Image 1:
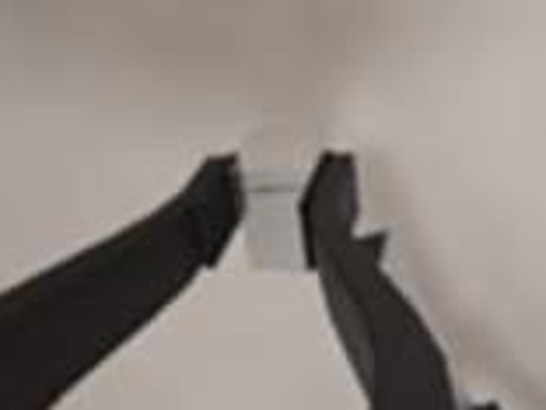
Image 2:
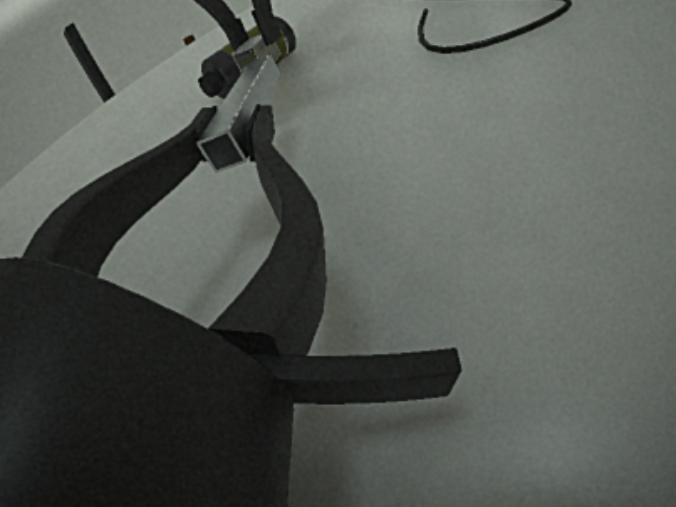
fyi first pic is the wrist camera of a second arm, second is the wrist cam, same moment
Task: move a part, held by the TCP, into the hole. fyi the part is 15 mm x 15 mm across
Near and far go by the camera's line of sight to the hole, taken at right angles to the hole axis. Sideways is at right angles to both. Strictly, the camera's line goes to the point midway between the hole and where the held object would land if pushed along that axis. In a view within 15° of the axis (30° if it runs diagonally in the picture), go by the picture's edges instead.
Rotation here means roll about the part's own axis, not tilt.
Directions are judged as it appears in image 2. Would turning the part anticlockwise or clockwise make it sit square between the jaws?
Clockwise

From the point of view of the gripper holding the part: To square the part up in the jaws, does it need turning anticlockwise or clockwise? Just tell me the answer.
Clockwise
